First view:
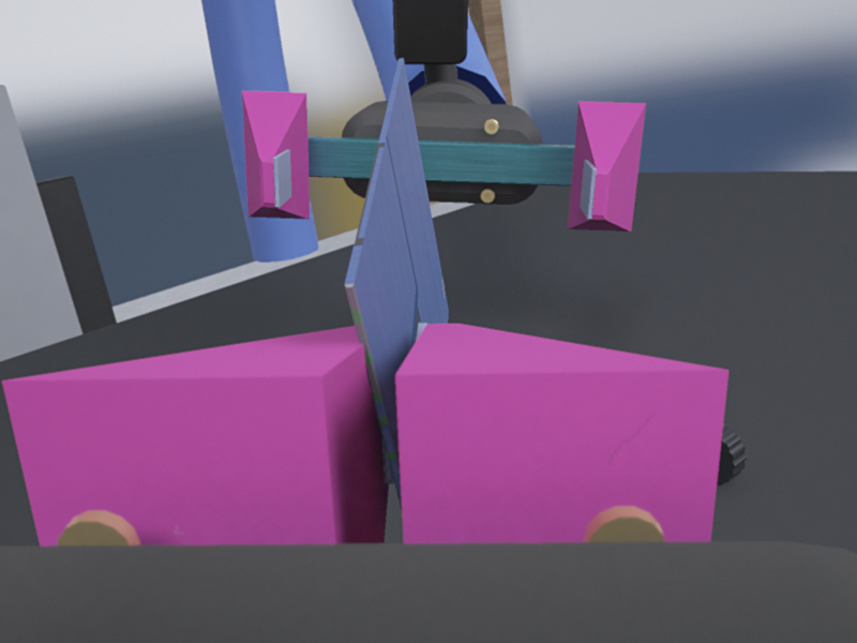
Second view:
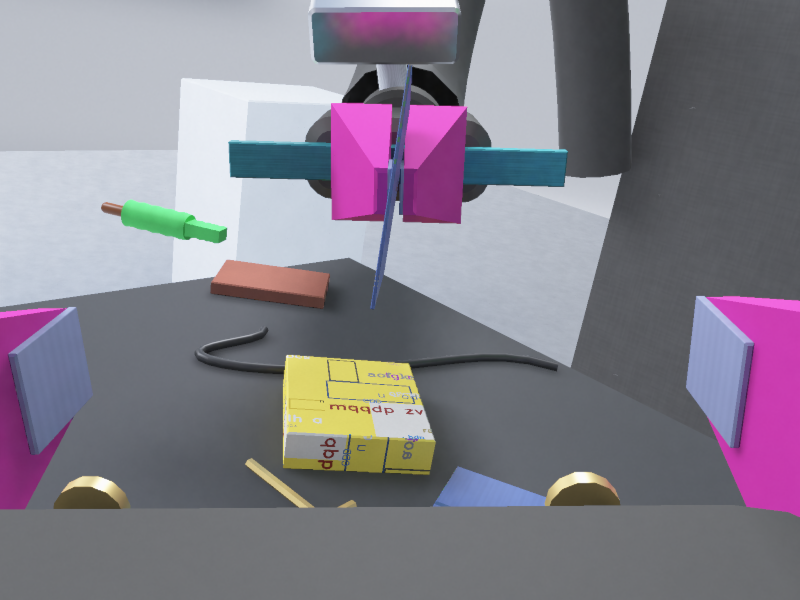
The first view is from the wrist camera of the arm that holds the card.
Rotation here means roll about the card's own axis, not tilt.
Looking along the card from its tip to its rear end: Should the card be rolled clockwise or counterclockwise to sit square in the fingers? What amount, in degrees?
counterclockwise, 7°
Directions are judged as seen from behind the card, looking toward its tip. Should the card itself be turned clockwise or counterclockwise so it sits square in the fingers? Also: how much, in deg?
clockwise, 7°
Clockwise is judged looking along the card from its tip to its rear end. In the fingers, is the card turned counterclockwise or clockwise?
clockwise
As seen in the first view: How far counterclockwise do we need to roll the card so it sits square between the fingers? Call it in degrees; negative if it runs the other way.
-7
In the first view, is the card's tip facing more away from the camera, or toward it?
away
